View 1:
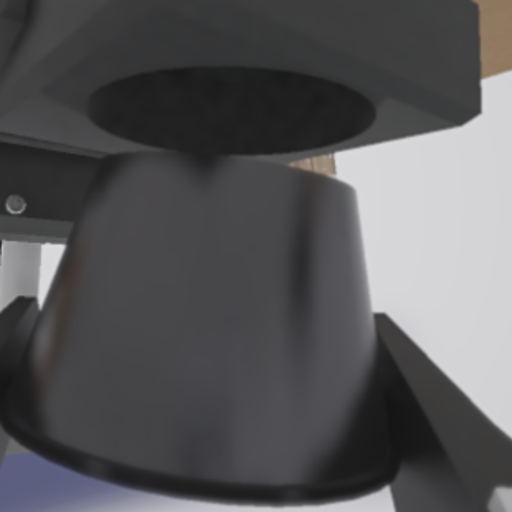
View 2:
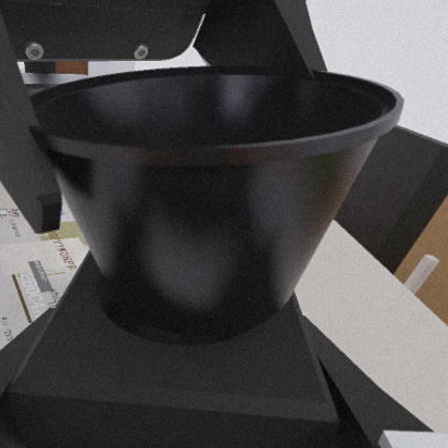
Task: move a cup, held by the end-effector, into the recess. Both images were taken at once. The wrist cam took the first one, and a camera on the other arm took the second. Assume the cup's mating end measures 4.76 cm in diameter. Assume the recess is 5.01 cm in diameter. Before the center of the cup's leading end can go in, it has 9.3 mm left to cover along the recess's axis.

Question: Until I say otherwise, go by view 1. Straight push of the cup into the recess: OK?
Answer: Not yet. Swing the cup's rear end 5° right, pivoting on its leading end. Move the cup 7.1 mm toward the camera. Then slide it straight in.
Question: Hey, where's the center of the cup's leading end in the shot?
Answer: [225, 181]
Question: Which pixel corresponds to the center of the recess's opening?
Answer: [227, 122]
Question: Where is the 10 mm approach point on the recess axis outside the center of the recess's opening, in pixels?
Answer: [225, 177]
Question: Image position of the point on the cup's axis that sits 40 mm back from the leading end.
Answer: [198, 399]
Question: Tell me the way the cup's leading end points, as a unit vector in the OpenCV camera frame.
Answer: [0.13, -0.99, 0.10]
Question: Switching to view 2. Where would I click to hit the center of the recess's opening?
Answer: [183, 281]
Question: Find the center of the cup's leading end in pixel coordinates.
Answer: [199, 266]
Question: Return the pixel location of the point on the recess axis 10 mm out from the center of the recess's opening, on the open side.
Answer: [184, 252]
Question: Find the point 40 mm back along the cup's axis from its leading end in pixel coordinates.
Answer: [200, 106]
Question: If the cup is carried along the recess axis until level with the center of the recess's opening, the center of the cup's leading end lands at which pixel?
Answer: [198, 294]
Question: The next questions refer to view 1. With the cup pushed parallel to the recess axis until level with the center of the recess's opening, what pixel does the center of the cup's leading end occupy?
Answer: [227, 133]
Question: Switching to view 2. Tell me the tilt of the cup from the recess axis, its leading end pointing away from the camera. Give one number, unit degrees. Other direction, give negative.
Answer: 5
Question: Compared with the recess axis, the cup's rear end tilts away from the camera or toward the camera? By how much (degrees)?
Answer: Toward, 5°
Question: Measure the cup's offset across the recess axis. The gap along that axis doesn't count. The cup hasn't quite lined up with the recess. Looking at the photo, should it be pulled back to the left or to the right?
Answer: It should be pulled back to the left.
